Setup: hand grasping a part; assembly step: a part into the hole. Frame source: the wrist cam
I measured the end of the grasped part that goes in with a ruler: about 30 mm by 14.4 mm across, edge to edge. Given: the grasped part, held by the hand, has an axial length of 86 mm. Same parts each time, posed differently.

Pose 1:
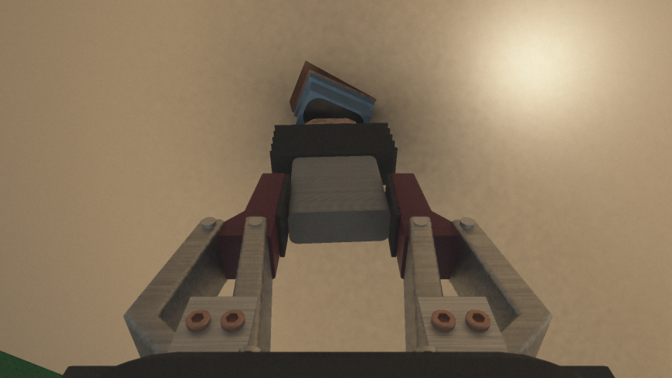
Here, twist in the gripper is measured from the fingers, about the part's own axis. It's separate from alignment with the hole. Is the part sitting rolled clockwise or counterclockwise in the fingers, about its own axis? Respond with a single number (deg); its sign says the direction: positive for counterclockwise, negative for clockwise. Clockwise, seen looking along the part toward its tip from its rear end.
0
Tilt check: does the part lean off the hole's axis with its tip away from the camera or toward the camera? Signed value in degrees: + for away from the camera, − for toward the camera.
-2
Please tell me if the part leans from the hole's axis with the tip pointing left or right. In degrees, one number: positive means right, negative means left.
-3

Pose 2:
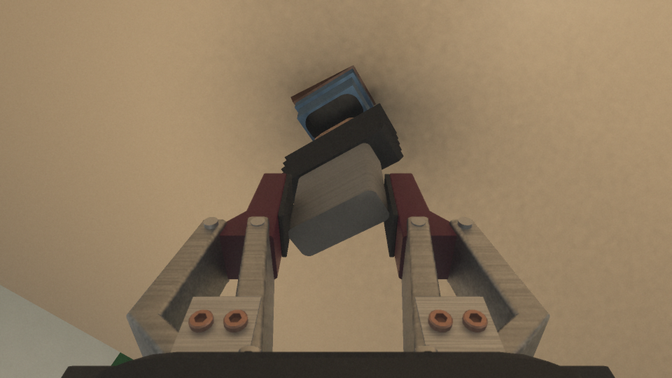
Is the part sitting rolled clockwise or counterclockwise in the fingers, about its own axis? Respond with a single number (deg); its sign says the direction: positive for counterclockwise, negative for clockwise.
31
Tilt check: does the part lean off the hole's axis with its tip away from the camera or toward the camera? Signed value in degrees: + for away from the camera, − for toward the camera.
1
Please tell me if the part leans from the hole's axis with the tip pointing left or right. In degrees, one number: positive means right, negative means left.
1

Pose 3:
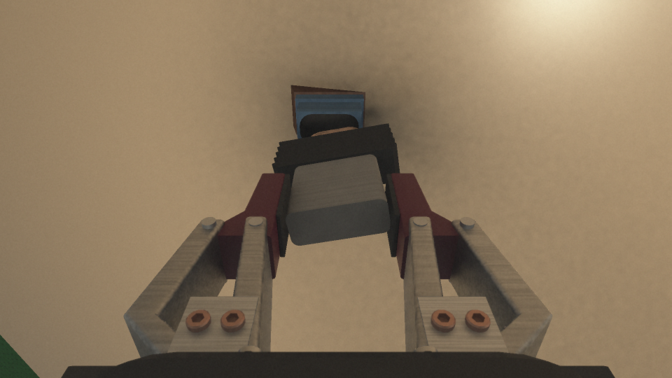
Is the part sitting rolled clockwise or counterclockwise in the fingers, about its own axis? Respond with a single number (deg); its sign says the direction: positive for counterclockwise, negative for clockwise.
10
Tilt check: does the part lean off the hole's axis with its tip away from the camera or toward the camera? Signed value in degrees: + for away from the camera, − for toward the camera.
4
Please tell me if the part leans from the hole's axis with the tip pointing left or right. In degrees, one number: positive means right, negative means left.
-1

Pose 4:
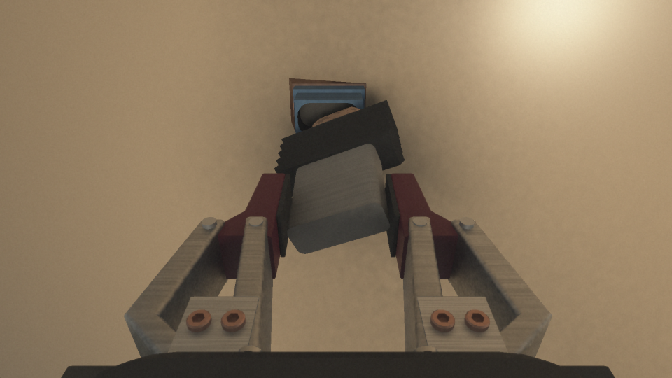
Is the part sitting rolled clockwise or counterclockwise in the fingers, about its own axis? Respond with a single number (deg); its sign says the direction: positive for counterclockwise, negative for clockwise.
22
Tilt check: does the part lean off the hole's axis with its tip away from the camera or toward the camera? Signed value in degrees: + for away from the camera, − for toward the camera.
-10
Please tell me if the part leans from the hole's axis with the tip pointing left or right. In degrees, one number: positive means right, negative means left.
0

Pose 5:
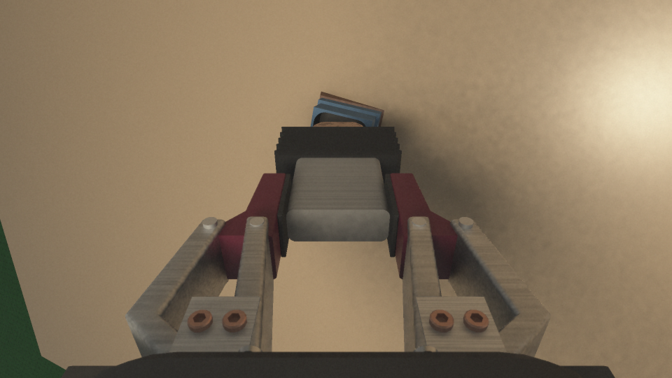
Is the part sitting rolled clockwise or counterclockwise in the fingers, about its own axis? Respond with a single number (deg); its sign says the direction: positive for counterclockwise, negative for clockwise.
0
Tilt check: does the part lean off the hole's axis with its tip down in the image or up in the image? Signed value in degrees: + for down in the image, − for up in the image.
-11
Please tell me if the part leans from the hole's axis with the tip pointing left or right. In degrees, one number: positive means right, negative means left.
-13
